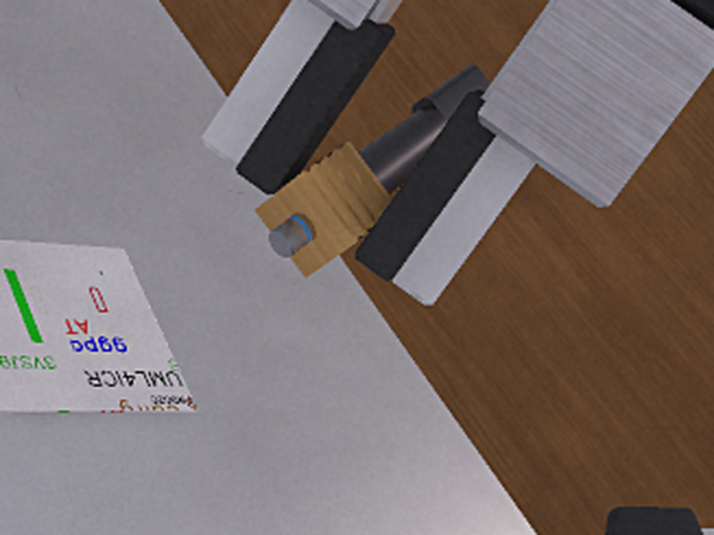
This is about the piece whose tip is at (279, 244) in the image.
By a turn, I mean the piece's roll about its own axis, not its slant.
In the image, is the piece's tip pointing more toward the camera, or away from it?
Toward

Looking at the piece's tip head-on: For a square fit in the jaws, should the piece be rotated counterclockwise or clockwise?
Counterclockwise

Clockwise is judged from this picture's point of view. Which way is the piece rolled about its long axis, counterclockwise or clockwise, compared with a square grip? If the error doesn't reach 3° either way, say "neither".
Clockwise

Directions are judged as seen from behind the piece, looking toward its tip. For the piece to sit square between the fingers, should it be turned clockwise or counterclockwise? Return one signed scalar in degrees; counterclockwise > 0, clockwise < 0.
-17
